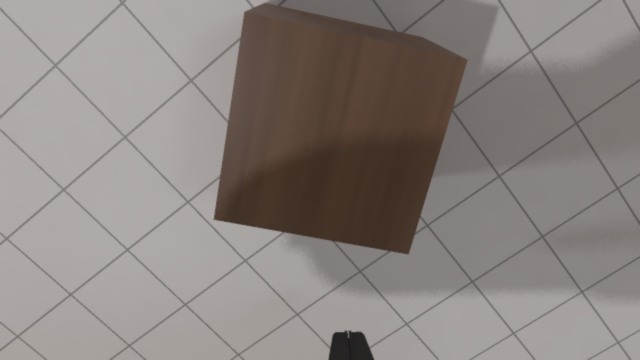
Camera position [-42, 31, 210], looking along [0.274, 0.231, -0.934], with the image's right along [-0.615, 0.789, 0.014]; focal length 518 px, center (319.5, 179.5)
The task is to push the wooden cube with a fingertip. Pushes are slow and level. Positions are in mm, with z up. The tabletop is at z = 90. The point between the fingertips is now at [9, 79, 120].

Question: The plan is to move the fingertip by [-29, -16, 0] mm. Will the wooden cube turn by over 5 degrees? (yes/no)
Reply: yes

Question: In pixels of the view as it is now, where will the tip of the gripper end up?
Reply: [378, 194]
